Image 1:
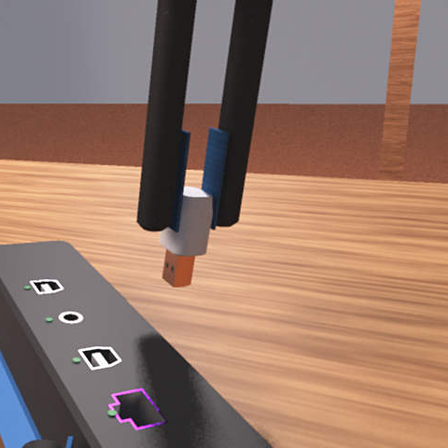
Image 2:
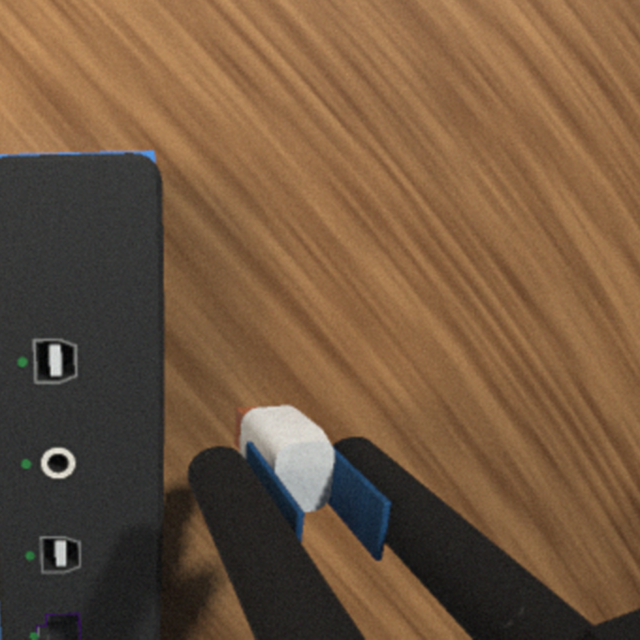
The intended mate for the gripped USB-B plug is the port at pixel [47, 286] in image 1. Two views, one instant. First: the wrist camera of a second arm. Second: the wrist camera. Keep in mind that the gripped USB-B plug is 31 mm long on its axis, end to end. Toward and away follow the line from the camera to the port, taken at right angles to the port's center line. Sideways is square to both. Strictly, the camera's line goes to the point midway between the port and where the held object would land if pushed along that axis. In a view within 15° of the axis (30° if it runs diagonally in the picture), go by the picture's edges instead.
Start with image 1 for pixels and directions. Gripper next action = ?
Move the gripped USB-B plug 42.7 mm left and 4.5 mm closer to the camera. Then guide it straight in.
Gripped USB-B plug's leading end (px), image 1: (177, 282)
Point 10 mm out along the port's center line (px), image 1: (48, 258)
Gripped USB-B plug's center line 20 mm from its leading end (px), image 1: (185, 225)
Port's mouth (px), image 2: (55, 361)
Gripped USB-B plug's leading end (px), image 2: (251, 424)
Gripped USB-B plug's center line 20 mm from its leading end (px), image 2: (282, 456)
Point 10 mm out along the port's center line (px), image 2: (54, 373)
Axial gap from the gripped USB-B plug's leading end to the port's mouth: 3.3 mm
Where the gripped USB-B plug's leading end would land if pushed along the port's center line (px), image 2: (247, 419)
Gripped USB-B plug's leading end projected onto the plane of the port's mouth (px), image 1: (175, 291)
